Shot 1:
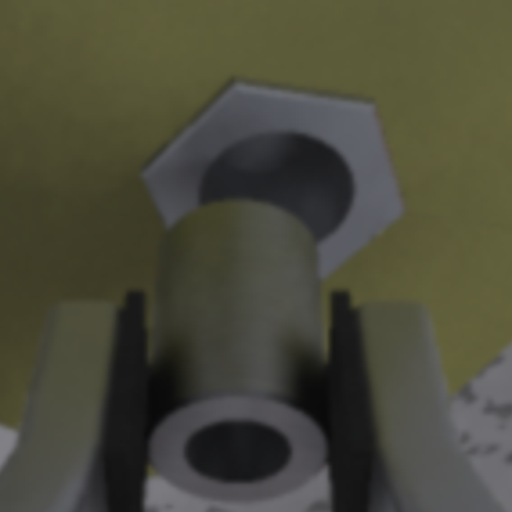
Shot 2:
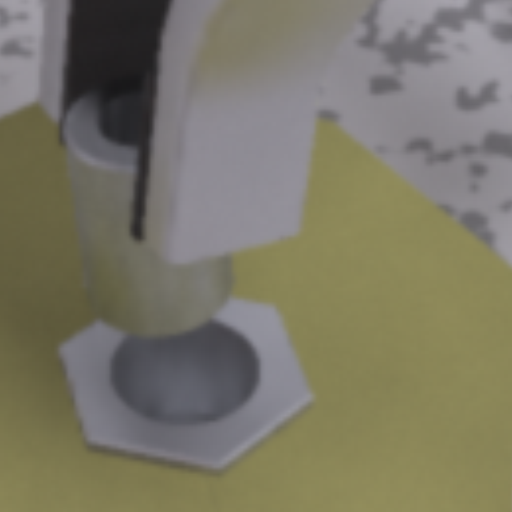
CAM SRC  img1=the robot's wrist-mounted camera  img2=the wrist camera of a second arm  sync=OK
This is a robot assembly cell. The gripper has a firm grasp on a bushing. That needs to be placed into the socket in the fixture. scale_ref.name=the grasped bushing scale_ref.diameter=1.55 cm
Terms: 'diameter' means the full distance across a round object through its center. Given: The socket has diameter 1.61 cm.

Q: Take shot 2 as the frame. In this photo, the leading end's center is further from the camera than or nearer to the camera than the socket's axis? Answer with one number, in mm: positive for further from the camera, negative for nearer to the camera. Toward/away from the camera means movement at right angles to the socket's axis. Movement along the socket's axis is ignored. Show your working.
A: Shot 2: leading end at (160, 285), socket at (185, 369)
Shot 1: leading end at (237, 259), socket at (276, 195)
Let g be the gap along the axis, d the offset away from shot 2's camera, and s the offset to the right in shot 2
s ≈ -2.7 mm
In shot 2 it looks 8.7 mm out along the axis: 0.7 g + 0.72 d + 0.01 s = 8.7
In shot 1 it looks 5.5 mm out along the axis: 0.62 g - 0.45 d - 0.65 s = 5.5
Solving: g = 8.7 mm, d = 3.7 mm
Answer: 3.7

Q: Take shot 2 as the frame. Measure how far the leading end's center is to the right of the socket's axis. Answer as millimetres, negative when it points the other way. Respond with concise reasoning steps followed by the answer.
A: Leading end at (160, 285), socket at (185, 369)
Gap along the axis ≈ 8.7 mm
Pushed straight in, it lands at (159, 344)
Its miss has a component of 25.7 px to the left
Scale that way ≈ 9.39 px/mm
Offset = 25.7 / 9.39 = 2.7 mm
Answer: -2.7

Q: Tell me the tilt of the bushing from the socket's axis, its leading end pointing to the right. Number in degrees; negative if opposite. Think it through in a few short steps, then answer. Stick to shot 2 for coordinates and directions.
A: Leading end at (160, 285)
20 mm back along its center line: (142, 137)
If it were straight, that would be at (160, 139)
The difference has a component of 18.1 px to the left
At about 10.03 px/mm, that's 18.1 / 10.03 = 1.8 mm
Its tail end leans asin(1.8 / 20) = 5° that way, so its leading end points to the right
Answer: 5

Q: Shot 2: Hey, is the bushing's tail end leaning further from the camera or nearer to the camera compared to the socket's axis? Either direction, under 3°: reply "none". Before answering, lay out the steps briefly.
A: Leading end at (160, 285)
20 mm back along its center line: (142, 137)
If it were straight, that would be at (160, 139)
The difference has a component of 3.2 px further from the camera
At about 6.47 px/mm, that's 3.2 / 6.47 = 0.5 mm
Its tail end leans asin(0.5 / 20) = 1° that way, so its leading end points nearer to the camera
Answer: none
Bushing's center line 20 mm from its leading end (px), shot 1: (237, 429)
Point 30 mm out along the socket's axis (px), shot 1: (309, 420)
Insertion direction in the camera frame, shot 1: [-0.06, -0.61, 0.79]
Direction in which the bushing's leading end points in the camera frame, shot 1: [0.00, -0.67, 0.75]
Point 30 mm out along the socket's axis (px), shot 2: (188, 154)
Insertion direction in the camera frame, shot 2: [-0.05, 0.80, 0.60]
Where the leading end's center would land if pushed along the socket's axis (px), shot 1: (232, 203)

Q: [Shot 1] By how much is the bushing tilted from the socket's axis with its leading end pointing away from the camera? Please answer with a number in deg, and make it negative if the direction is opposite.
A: -4
